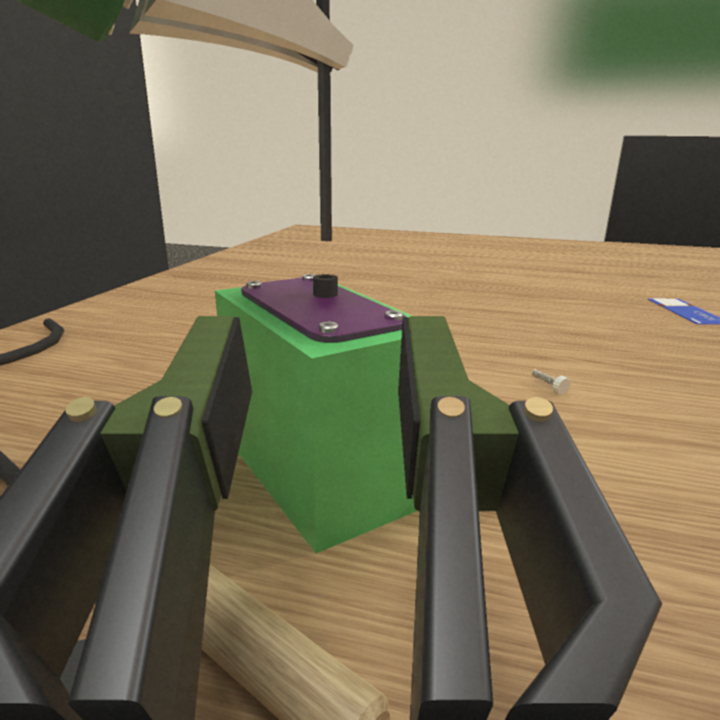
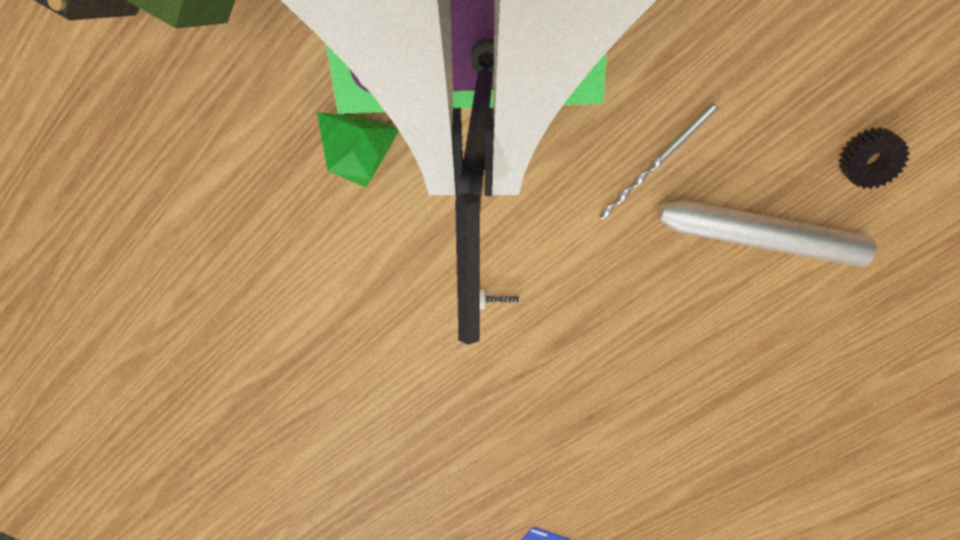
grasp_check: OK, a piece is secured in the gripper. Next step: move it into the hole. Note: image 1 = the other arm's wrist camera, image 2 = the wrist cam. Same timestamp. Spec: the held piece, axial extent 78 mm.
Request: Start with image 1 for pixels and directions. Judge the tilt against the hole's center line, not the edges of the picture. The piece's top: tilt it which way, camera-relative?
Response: Away from the camera.
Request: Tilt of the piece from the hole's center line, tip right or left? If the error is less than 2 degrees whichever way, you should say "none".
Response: none
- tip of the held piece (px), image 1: (326, 240)
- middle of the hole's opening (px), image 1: (325, 276)
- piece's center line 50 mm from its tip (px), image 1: (324, 79)
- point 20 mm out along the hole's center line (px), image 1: (324, 219)
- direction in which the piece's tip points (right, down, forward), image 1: [-0.01, 0.91, 0.40]
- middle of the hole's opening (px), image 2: (486, 60)
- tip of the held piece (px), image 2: (485, 76)
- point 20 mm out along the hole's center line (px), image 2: (485, 83)
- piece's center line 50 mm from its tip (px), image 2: (475, 150)
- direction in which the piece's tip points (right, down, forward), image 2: [0.04, -0.54, 0.84]
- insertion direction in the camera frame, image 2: [0.02, -0.56, 0.83]
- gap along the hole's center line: 13.0 mm
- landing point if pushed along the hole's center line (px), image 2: (485, 61)
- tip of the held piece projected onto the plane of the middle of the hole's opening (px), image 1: (326, 277)
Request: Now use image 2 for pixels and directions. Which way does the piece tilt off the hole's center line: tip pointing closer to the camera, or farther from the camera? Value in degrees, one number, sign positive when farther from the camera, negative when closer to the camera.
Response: 1
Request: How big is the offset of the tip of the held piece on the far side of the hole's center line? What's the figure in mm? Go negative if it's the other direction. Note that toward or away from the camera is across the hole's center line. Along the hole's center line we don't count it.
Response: 0.4
